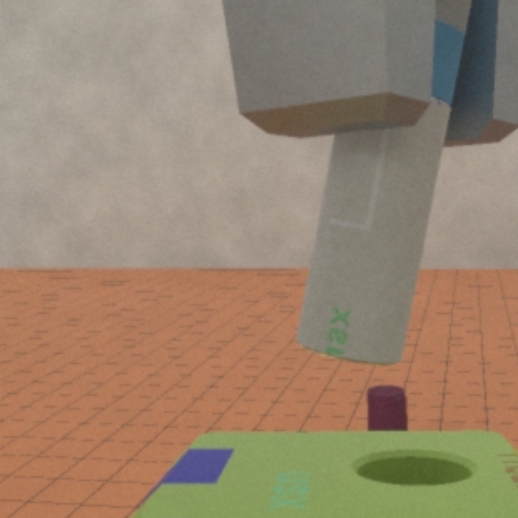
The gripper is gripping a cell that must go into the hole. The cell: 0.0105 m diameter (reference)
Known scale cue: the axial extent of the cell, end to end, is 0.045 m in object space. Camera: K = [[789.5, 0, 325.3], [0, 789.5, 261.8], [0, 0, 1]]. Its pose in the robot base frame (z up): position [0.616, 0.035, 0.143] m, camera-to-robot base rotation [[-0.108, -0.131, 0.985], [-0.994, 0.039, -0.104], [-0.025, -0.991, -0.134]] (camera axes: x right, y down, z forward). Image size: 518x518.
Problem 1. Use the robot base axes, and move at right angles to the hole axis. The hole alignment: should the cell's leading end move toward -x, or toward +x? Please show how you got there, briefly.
Move to the right ≈ 6.2 mm, along [-0.17, -0.98, 0.00]
Move away from the viewer ≈ -1.9 mm, along [0.98, -0.17, -0.11]
x: 6.2 × -0.17 + -1.9 × 0.98 = -2.9 mm
=> -x
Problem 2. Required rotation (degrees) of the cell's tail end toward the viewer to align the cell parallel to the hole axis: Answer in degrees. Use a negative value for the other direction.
-1
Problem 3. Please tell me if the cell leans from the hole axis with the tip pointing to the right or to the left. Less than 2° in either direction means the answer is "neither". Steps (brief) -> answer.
Tip at (348, 353)
20 mm back along its center line: (386, 150)
If it were straight, that would be at (345, 147)
The difference has a component of 41.0 px to the right
At about 10.35 px/mm, that's 41.0 / 10.35 = 4.0 mm
Its tail end leans asin(4.0 / 20) = 12° that way, so its tip points to the left
=> left
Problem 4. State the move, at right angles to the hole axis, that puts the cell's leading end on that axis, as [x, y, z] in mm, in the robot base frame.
[-3.0, -5.8, 0.2]
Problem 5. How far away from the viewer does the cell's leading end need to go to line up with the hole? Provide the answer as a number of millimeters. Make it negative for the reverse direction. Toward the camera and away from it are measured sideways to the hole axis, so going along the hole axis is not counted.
-1.9
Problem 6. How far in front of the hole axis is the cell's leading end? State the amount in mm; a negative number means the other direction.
-1.9
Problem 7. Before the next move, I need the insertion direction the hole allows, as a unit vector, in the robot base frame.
[-0.11, 0.02, -0.99]
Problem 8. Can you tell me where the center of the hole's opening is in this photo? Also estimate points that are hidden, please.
(413, 466)
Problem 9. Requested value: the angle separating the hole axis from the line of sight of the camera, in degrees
74°
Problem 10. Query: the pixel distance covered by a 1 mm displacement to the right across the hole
10.6
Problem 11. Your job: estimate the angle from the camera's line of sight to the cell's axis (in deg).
81°
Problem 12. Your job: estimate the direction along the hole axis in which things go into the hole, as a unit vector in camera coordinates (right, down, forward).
[0.01, 1.00, 0.03]
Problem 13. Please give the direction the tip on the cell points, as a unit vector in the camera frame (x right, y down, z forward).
[-0.18, 0.98, 0.06]
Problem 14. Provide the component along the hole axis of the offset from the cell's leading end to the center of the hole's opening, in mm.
10.6 mm
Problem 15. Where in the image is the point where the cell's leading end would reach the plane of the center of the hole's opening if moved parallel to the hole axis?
(349, 460)
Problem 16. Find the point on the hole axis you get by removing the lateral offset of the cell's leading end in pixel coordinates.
(412, 355)
